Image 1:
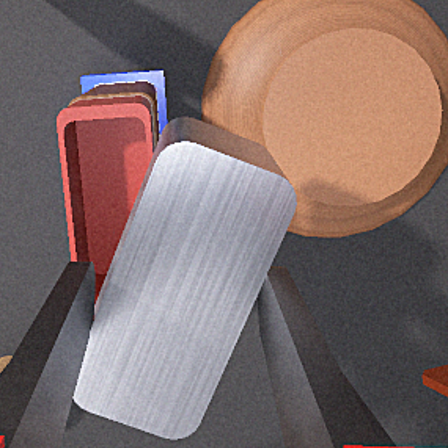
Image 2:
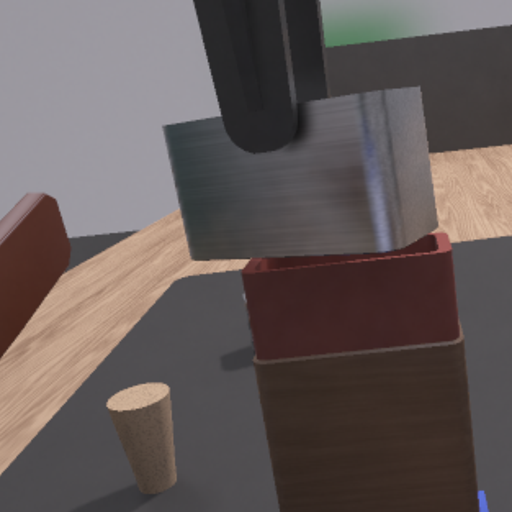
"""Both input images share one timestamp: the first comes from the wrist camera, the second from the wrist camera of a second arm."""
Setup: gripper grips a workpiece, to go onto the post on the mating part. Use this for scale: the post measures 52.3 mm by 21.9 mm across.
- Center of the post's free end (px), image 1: (111, 213)
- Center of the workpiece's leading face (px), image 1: (179, 242)
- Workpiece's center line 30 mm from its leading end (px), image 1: (179, 296)
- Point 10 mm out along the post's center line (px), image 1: (108, 224)
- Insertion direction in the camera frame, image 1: [-0.01, -0.19, 0.98]
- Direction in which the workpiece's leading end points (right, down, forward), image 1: [0.02, -0.22, 0.97]
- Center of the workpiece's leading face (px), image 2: (312, 243)
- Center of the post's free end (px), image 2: (348, 251)
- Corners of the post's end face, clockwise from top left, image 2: (256, 252), (446, 231), (453, 251), (238, 274)
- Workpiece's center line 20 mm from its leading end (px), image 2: (297, 157)
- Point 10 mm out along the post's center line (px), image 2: (343, 213)
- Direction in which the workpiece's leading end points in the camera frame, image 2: [0.14, 0.97, 0.22]
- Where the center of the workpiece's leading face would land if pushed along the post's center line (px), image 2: (316, 271)
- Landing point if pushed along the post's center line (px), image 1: (179, 233)

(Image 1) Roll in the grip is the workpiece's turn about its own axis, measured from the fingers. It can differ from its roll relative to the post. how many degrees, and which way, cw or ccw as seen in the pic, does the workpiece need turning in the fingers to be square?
19.8° ccw

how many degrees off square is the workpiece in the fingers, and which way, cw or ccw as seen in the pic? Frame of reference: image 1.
19.8° cw

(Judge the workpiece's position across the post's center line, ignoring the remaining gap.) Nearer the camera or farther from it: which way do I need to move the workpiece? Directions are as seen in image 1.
Nearer the camera.

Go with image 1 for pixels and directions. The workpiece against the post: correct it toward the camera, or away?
toward the camera

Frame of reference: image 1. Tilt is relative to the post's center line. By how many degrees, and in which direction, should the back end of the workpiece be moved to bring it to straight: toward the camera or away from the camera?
2.2°, toward the camera

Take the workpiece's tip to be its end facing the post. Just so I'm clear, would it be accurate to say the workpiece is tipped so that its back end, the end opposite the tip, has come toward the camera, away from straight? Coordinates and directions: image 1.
No

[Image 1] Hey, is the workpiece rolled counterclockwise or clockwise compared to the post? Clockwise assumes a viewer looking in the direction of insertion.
Clockwise

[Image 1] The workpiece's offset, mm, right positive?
17 mm

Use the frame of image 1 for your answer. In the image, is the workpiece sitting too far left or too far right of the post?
Right

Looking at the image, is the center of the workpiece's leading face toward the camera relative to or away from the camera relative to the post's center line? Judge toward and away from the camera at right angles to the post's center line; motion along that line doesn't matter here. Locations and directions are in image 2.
Toward

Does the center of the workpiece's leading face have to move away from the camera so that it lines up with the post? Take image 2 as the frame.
Yes
